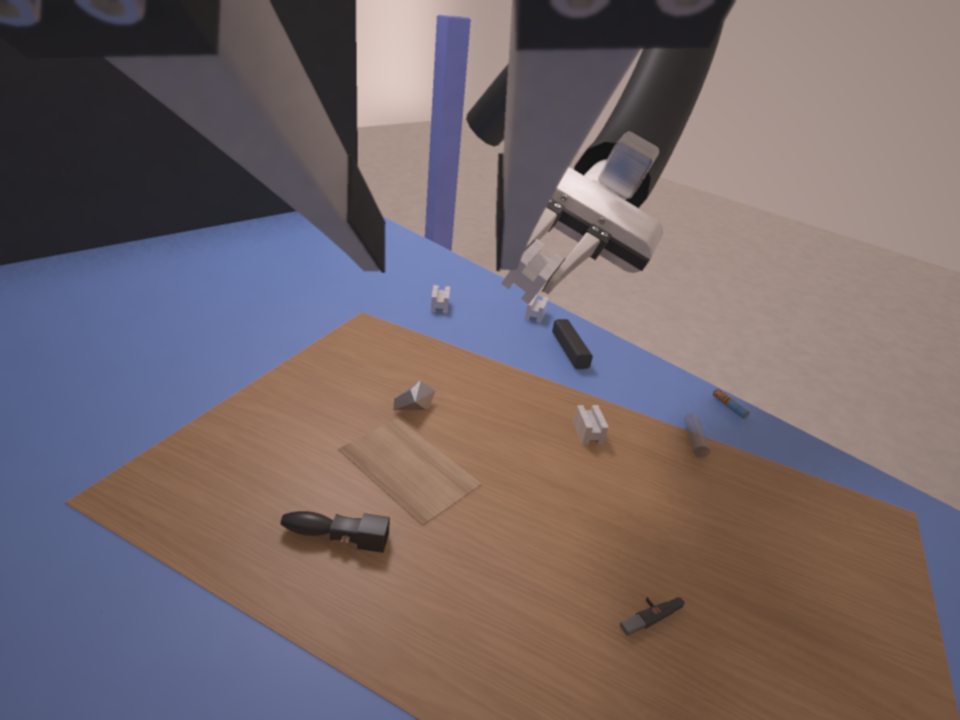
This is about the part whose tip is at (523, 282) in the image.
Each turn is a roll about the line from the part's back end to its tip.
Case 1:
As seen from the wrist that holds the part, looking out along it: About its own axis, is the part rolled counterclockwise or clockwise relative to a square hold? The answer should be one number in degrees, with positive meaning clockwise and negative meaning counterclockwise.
-7
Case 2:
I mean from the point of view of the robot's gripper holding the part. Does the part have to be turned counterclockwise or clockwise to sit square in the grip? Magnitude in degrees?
Clockwise, 7 degrees
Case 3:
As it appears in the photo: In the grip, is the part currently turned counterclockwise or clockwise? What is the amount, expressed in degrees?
Clockwise, 7 degrees
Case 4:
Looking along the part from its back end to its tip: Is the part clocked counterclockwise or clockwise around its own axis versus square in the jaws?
Counterclockwise
